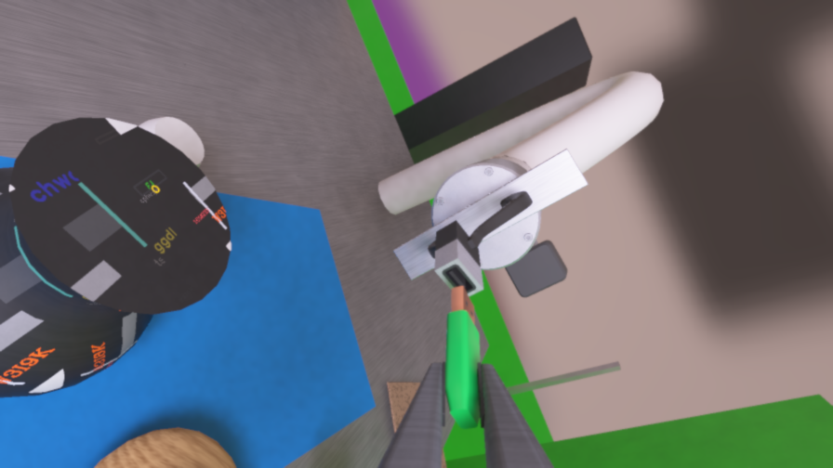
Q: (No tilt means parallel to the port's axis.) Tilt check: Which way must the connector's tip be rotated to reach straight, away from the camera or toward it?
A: The tip must be rotated 6° away from the camera.

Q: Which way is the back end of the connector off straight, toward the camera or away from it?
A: Away from the camera, by 6°.

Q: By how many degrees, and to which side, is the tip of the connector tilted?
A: 2° to the right

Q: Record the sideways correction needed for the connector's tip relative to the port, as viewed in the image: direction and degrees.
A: Left, 2°

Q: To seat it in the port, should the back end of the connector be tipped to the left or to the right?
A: right

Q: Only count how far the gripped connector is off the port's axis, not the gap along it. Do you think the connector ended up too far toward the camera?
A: Yes

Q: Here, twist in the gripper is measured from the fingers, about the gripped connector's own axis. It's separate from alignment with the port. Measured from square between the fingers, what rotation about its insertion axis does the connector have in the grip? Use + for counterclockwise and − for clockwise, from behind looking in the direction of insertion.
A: 21°

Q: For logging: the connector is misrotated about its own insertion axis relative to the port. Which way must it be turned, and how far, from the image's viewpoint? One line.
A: counterclockwise 13 degrees

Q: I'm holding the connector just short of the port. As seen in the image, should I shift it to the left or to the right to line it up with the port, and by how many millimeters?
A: To the left, 1.0 mm

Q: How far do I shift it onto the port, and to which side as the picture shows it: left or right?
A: 1.0 mm to the left

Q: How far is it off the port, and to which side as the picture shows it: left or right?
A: 1.0 mm to the right
